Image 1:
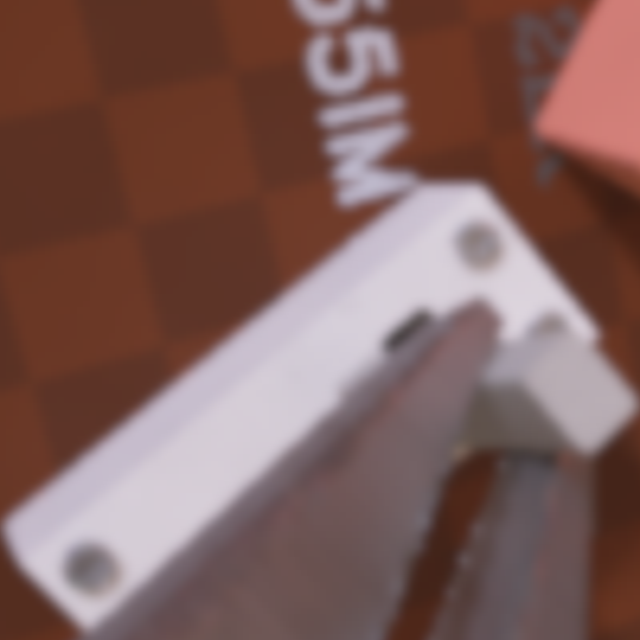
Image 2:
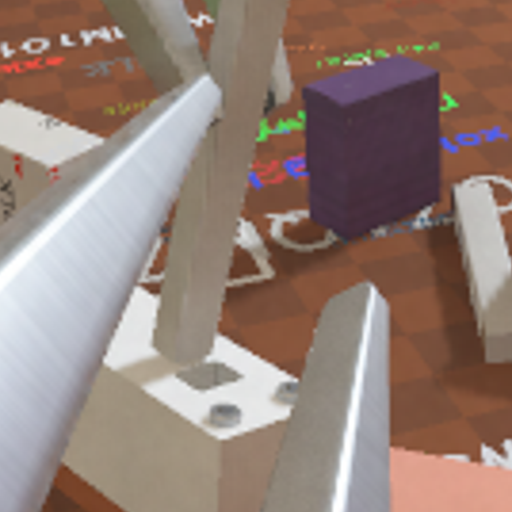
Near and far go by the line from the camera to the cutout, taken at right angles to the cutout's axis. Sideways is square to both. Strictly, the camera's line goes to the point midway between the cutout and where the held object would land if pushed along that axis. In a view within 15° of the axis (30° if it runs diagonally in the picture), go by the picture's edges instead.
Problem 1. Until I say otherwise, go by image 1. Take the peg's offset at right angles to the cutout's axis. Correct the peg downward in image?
No

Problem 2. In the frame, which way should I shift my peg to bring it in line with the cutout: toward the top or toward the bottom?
top

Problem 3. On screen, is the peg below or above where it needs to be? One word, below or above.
below

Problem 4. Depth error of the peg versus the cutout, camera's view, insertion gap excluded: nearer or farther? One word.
nearer

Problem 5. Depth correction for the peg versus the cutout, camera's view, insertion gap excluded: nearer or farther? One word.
farther

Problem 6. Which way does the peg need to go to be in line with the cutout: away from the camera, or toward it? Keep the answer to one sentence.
It needs to go away from the camera.

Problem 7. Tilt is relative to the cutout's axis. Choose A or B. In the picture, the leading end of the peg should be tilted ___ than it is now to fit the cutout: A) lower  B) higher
B

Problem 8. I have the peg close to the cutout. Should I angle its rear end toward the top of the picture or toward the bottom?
Bottom
